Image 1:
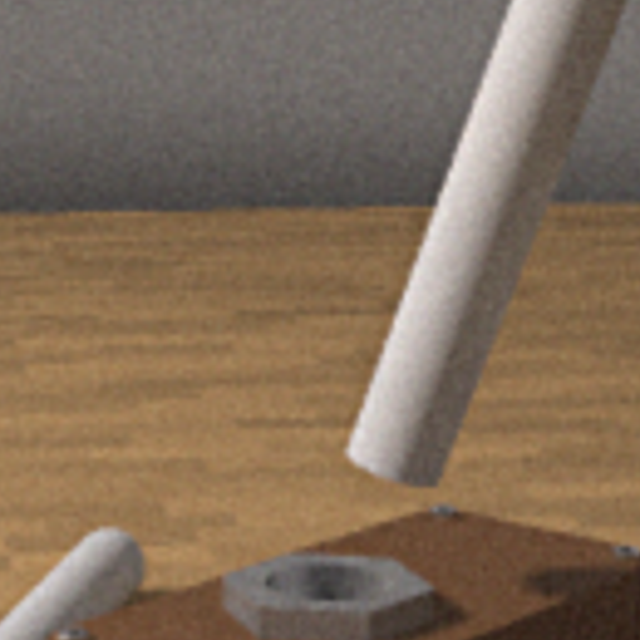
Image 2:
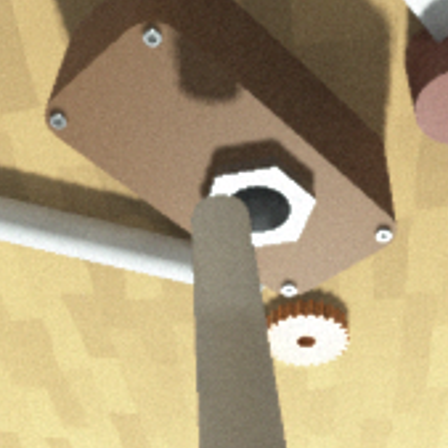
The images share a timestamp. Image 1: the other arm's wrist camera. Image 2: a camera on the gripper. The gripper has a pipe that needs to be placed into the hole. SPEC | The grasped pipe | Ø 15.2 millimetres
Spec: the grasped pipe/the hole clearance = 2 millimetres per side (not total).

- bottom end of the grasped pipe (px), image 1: (393, 466)
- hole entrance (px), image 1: (328, 581)
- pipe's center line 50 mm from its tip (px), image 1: (511, 154)
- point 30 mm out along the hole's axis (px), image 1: (332, 387)
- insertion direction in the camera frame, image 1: [-0.01, 0.92, 0.39]
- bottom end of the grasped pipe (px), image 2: (220, 219)
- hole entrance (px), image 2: (258, 209)
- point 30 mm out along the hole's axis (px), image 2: (256, 291)
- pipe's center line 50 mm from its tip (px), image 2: (230, 330)
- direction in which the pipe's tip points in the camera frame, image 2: [-0.10, -0.50, 0.86]
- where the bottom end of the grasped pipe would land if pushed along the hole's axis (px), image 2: (223, 179)
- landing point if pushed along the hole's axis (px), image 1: (389, 562)
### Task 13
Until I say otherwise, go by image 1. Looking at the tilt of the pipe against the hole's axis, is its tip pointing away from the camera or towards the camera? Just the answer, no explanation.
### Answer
away
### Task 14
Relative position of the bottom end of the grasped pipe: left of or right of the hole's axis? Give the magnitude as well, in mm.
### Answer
right, 9.5 mm
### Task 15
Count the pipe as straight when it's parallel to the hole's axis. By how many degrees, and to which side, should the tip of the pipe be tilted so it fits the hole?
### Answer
18° to the right
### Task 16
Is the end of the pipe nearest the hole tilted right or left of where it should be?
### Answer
left
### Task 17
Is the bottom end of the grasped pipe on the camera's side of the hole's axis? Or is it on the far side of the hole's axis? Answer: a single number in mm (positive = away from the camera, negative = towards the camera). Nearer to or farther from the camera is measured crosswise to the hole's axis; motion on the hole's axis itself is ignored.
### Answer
11.3
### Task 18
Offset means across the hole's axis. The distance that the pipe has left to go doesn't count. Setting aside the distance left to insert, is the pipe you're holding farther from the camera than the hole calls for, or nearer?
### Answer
Farther
